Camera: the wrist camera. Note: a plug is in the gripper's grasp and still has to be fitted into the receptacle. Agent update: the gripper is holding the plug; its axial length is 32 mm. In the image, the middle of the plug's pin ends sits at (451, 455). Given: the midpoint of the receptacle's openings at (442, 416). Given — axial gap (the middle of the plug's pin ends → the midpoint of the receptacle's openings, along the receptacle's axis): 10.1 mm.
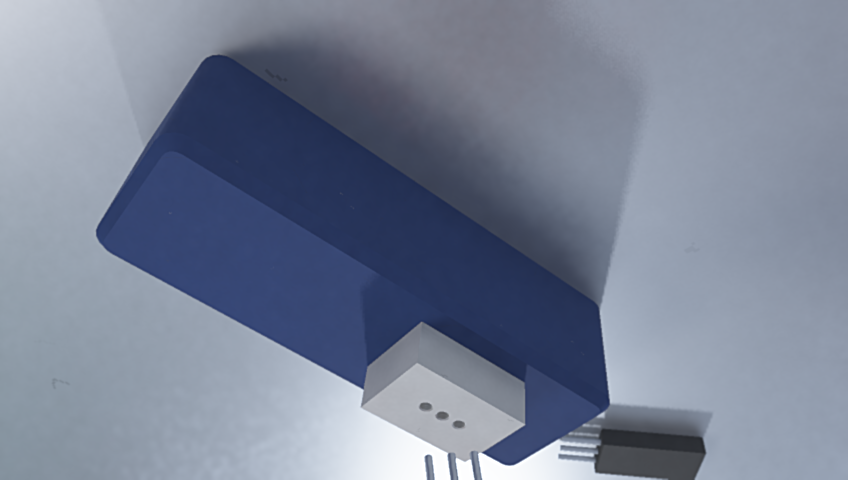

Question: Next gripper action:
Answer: Tilt the plug's tail end 10 deg to the left and 4 deg away from the viewer, pivoting on its tip. Roll it 38 deg clockwise, as seen from its tail end. Shift the plug 1.8 mm to the left and 4.1 mm away from the viewer. Then guide it straight in.
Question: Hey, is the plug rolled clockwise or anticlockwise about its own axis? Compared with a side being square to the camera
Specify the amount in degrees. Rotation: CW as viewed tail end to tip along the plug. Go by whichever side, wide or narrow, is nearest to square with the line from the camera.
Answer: clockwise, 6 deg
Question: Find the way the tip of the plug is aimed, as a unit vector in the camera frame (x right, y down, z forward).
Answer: [-0.09, -0.60, 0.79]
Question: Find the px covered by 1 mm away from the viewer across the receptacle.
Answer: 3.7
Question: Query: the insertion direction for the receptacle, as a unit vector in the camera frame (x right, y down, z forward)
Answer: [0.08, -0.65, 0.75]
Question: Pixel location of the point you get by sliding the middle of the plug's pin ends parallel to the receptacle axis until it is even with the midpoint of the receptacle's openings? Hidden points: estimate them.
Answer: (454, 401)
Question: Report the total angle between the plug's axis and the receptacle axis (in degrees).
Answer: 10 deg
